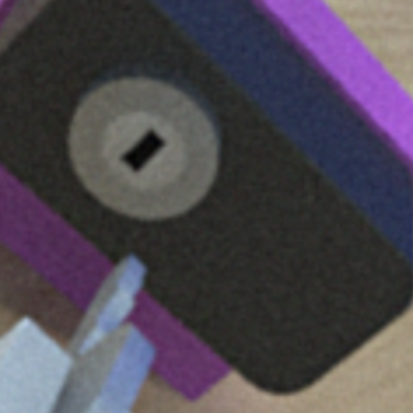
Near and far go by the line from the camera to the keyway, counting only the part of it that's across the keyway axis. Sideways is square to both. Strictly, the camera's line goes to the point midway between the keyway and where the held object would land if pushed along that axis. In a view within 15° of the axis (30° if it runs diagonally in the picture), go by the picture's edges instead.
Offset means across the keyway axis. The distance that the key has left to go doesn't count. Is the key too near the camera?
Yes
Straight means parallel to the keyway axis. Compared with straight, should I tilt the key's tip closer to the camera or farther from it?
Closer to the camera.
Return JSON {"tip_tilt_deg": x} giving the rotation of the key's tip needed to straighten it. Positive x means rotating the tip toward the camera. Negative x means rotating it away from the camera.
{"tip_tilt_deg": 2.9}
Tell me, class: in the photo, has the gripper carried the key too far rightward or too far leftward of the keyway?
It has carried it too far rightward.
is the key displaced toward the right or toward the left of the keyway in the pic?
toward the right
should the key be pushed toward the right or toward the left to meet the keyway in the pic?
toward the left
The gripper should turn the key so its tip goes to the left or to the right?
So the tip goes to the left.
